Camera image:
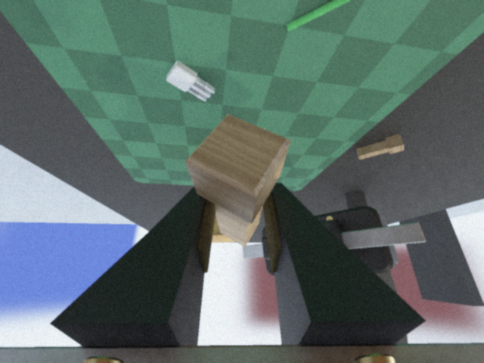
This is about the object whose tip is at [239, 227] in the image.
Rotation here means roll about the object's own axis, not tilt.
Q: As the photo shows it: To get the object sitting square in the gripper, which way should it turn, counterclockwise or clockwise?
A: Counterclockwise

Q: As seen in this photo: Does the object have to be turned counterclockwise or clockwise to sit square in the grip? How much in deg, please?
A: Counterclockwise, 30.5°
